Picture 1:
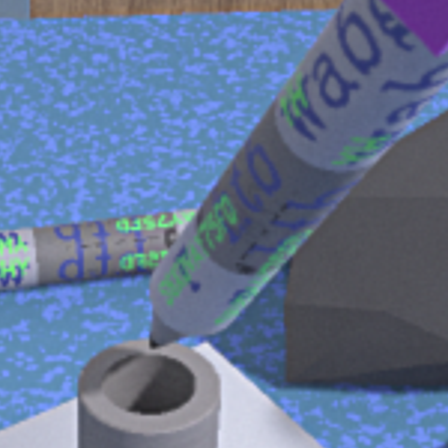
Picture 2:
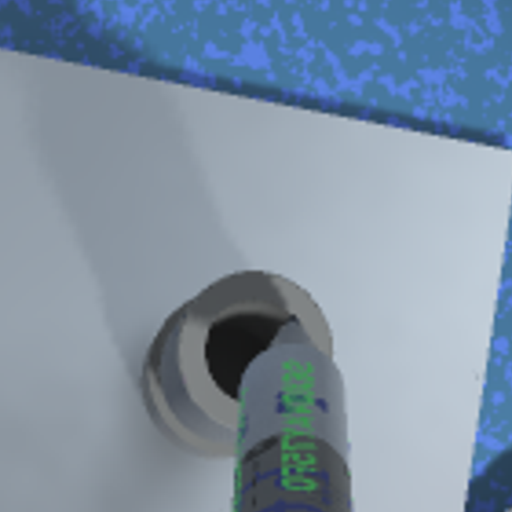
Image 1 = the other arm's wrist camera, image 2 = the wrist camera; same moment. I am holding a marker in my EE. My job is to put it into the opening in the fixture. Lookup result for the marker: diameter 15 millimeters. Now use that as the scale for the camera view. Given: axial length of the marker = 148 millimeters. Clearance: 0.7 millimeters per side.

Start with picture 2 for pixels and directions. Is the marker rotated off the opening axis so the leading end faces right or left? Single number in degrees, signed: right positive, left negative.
8

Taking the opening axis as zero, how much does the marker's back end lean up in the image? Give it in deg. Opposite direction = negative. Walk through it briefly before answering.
Leading end at [292, 319]
50 mm back along its center line: [292, 474]
If it were straight, that would be at [360, 265]
The difference has a component of 204.2 px down in the image
At about 8.12 px/mm, that's 204.2 / 8.12 = 25.1 mm
Its back end leans asin(25.1 / 50) = 30° that way, so its leading end points up in the image
Answer: -30

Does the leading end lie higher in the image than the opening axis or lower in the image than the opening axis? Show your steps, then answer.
Leading end at [292, 319], opening at [256, 352]
Gap along the axis ≈ 2.7 mm
Pushed straight in, it lands at [289, 321]
Its miss has a component of 31.8 px up in the image
Scale that way ≈ 6.49 px/mm
Offset = 31.8 / 6.49 = 4.9 mm
Answer: Higher

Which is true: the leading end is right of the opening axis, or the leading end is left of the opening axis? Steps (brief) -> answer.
Leading end at [292, 319], opening at [256, 352]
Gap along the axis ≈ 2.7 mm
Pushed straight in, it lands at [289, 321]
Its miss has a component of 33.4 px right
Scale that way ≈ 6.24 px/mm
Offset = 33.4 / 6.24 = 5.4 mm
Answer: Right
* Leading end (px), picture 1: [152, 345]
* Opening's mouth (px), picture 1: [148, 383]
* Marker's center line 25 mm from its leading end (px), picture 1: [192, 296]
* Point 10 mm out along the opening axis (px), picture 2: [265, 345]
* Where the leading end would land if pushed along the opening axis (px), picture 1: [152, 356]
